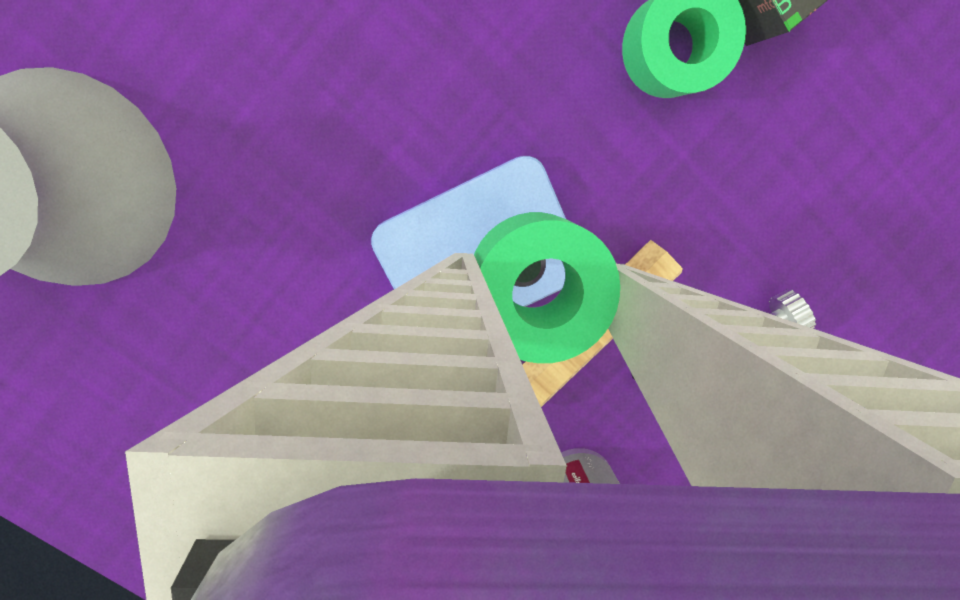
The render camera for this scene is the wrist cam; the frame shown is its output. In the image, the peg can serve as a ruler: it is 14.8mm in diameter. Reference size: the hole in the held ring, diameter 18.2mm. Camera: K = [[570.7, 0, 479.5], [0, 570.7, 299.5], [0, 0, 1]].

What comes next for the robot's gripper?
It's lined up and straight, so guide it straight on.
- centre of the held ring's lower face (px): [533, 276]
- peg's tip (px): [524, 265]
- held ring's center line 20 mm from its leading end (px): [547, 293]
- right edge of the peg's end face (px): [541, 265]
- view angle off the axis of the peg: 14 degrees
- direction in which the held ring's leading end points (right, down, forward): [-0.09, -0.25, 0.96]
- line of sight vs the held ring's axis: 16 degrees
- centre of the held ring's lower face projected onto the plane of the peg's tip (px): [523, 264]
